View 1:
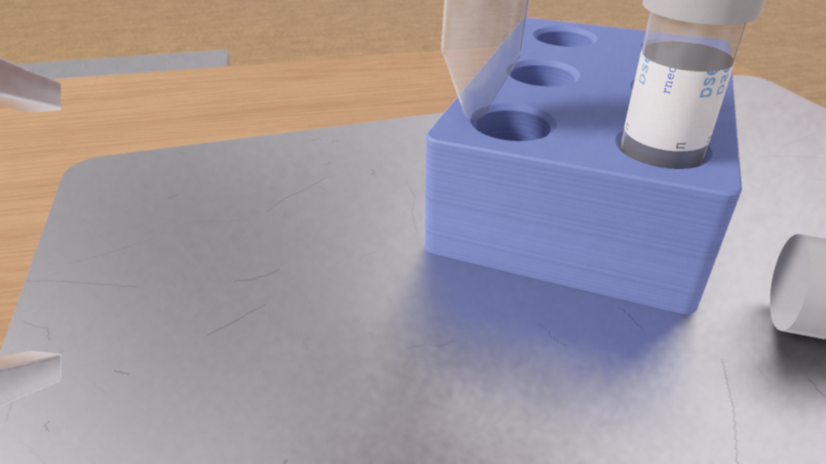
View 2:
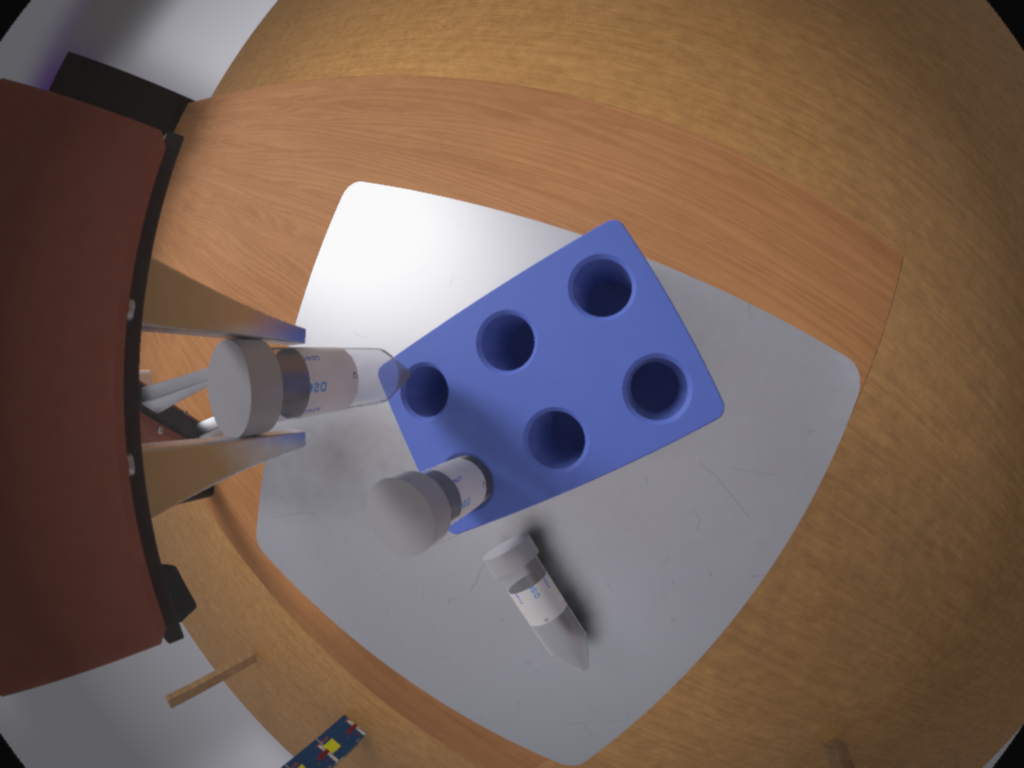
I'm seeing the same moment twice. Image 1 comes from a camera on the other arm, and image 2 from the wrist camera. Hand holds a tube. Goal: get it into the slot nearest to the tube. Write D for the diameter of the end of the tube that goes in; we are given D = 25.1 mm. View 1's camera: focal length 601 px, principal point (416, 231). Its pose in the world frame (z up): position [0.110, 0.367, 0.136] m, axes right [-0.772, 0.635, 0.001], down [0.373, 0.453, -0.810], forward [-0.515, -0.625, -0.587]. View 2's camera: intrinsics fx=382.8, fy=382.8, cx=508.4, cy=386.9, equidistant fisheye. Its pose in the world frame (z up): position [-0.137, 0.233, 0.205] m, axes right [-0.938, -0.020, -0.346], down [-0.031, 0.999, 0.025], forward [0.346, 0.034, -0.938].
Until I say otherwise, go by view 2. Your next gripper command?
Tilt the tube's rear end 3° up in the image, pivoting on its tip. Move the tube 9 mm down in the image and 10 mm towards the camera. Then slide it straight in.
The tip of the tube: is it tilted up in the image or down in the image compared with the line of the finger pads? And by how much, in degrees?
Up, 4°
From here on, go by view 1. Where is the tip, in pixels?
(474, 115)
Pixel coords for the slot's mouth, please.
(513, 121)
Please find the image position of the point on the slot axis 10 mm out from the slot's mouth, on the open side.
(516, 93)
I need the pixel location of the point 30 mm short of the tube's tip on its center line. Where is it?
(483, 27)
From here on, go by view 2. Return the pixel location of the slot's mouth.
(424, 391)
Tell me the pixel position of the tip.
(405, 373)
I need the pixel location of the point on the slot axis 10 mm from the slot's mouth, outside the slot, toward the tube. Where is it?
(412, 392)
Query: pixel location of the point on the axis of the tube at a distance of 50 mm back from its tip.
(333, 379)
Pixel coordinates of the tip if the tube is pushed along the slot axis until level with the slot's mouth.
(407, 373)
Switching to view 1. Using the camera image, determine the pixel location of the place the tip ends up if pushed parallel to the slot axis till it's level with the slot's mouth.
(473, 121)
